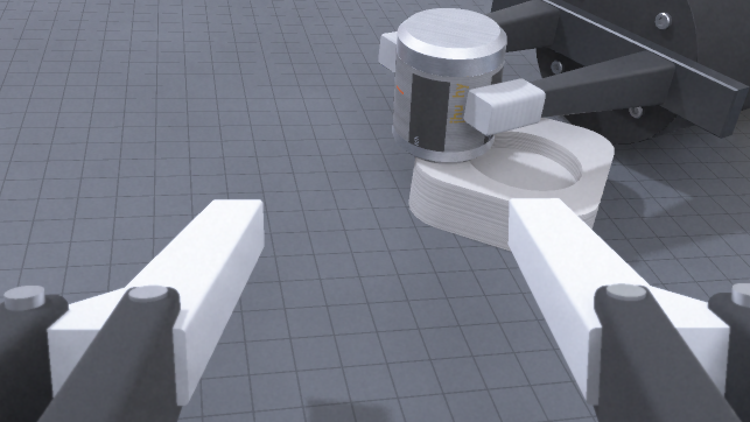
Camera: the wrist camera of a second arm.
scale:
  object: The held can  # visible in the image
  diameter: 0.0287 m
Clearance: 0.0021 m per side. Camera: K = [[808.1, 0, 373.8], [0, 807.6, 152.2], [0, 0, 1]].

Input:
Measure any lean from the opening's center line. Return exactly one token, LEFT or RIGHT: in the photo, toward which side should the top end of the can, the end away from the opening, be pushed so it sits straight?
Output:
RIGHT

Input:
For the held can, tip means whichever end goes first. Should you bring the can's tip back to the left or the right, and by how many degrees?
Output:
The left, 4°

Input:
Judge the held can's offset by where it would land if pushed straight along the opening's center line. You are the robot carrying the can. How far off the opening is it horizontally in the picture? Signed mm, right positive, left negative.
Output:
-23.4 mm

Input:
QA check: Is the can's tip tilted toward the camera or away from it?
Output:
The tip is tilted 5° away from the camera.
